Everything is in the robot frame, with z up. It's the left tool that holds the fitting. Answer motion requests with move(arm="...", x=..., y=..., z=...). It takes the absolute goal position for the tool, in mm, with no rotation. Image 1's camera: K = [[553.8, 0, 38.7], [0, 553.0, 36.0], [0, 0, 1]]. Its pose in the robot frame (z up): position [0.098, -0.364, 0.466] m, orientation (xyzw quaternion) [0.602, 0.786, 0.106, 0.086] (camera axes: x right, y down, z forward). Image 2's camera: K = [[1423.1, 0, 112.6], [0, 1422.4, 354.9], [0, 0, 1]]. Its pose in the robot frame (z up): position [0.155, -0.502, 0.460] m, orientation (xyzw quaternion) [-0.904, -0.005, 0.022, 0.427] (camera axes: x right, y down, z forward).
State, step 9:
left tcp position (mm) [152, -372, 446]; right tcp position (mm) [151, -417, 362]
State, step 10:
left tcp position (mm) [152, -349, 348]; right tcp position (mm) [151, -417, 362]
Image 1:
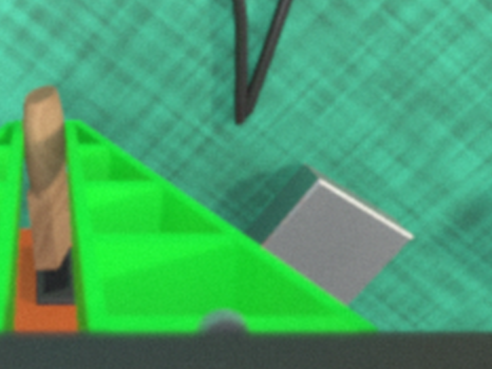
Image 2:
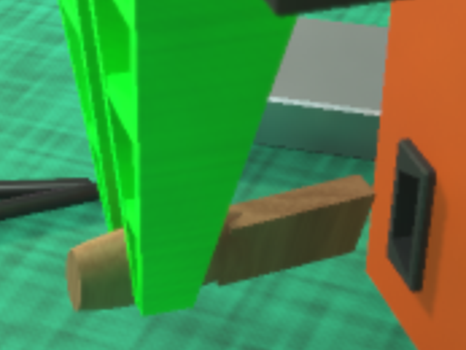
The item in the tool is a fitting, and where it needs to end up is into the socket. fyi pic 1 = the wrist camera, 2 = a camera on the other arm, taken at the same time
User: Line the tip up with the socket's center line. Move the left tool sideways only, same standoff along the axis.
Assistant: move(arm="left", x=152, y=-349, z=345)
